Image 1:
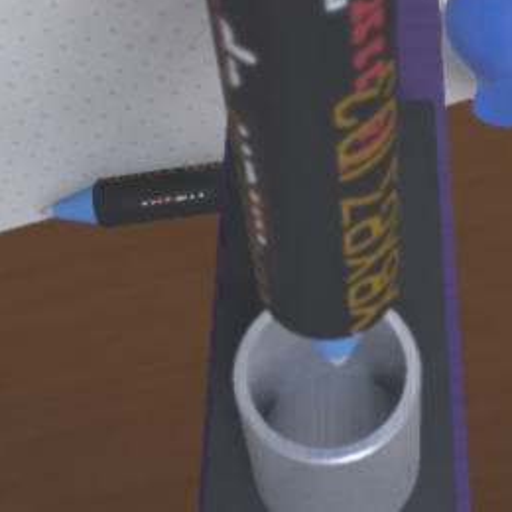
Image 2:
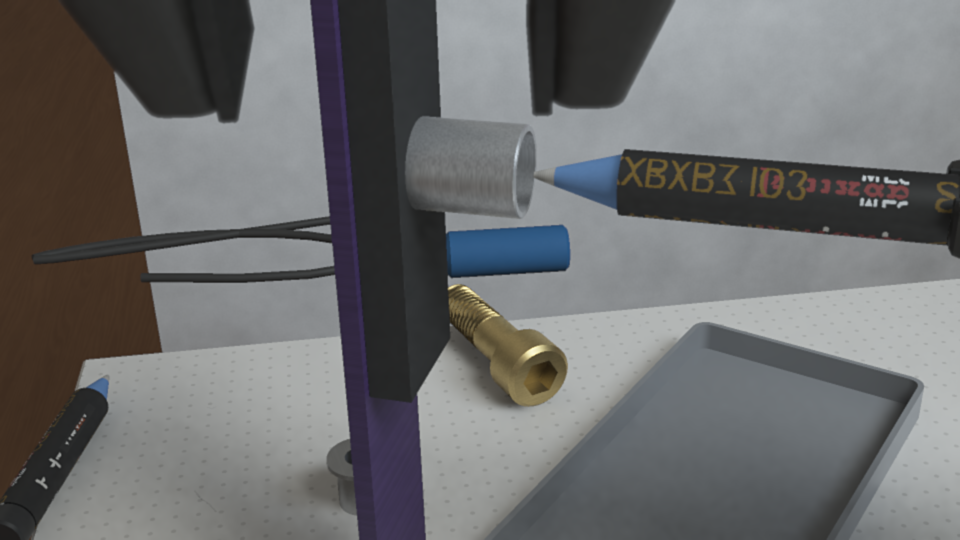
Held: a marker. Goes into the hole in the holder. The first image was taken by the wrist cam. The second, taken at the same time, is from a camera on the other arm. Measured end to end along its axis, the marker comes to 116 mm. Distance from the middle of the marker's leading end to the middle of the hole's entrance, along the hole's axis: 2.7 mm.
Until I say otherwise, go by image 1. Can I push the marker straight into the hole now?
Yes. It's lined up and straight, so guide it straight in.

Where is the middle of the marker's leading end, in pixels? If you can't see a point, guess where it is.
(337, 360)

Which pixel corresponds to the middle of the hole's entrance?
(327, 369)

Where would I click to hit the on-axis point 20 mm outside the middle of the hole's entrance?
(319, 299)

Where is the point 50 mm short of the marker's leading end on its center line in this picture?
(317, 150)

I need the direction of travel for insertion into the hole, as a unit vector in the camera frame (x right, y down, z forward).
[0.02, 0.66, 0.75]

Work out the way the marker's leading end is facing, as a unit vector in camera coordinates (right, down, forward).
[0.03, 0.66, 0.75]

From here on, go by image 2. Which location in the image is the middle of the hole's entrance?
(526, 171)

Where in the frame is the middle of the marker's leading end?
(534, 174)

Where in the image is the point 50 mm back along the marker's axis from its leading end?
(725, 191)

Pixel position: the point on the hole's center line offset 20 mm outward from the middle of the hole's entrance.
(599, 178)

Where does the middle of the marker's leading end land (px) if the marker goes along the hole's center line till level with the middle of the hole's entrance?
(524, 174)

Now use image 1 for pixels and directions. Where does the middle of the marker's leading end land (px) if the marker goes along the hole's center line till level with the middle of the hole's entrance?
(338, 369)
